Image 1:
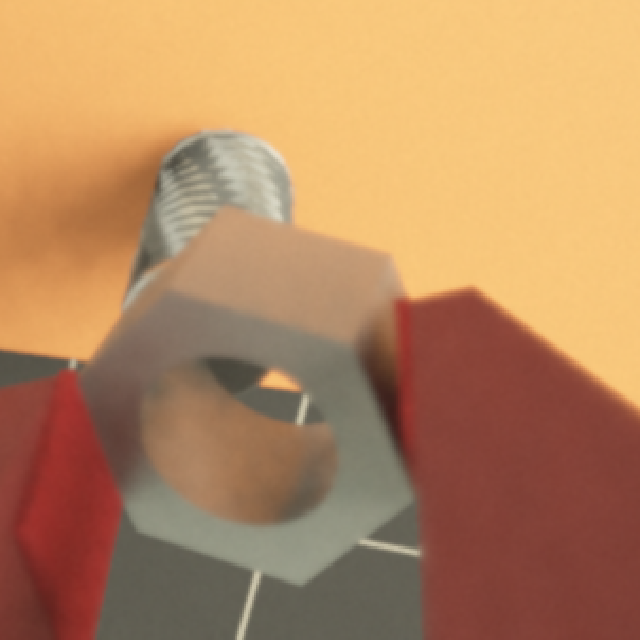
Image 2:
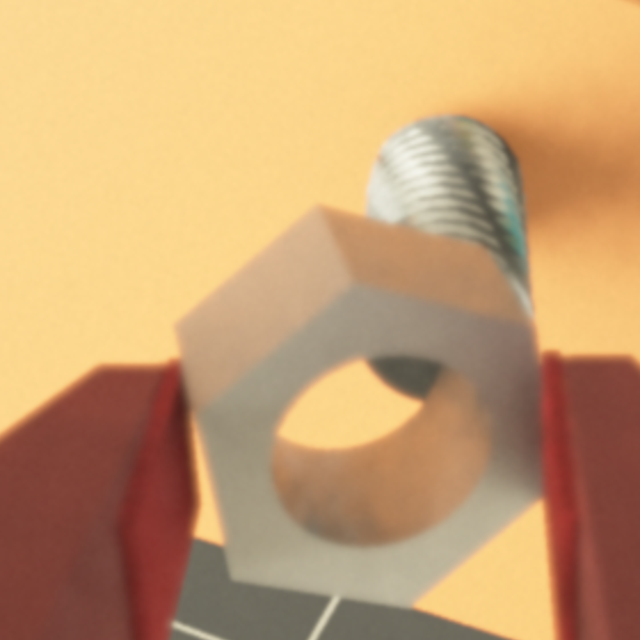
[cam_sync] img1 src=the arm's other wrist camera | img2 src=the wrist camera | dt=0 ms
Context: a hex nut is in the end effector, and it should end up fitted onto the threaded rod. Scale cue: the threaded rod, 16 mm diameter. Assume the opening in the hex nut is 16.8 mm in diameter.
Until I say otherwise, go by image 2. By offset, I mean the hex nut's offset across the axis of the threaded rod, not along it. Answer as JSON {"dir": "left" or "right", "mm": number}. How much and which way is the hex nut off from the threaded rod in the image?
{"dir": "left", "mm": 8.1}

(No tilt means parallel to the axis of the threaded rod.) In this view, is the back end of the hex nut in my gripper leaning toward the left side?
No

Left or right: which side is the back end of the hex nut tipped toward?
Right
